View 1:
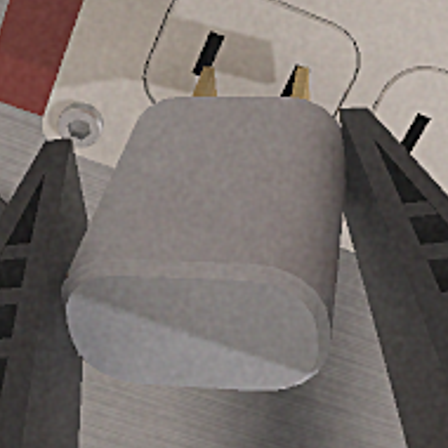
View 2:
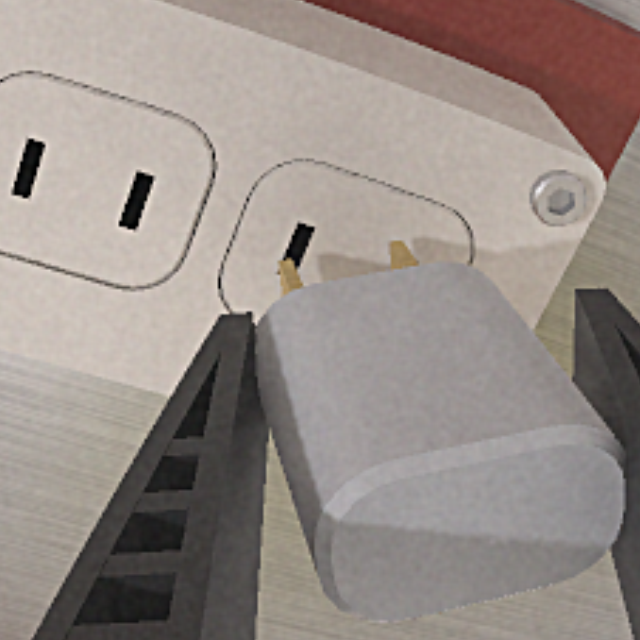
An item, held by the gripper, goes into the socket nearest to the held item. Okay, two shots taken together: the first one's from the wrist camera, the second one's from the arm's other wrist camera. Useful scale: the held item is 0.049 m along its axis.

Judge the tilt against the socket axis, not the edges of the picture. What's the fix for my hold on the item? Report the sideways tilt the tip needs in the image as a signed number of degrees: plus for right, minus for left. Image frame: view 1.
-7°

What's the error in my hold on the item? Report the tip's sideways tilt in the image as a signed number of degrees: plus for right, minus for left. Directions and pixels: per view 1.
7°

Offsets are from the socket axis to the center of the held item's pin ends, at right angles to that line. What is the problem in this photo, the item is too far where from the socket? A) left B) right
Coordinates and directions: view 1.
B

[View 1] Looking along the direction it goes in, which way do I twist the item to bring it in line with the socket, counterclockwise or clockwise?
Twist it 27° clockwise.

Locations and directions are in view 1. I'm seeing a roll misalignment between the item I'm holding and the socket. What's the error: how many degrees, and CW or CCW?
27° CCW

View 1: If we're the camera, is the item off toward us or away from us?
away from us

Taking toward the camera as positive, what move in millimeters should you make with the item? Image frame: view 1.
0.8 mm

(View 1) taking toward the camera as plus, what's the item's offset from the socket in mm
-0.8 mm
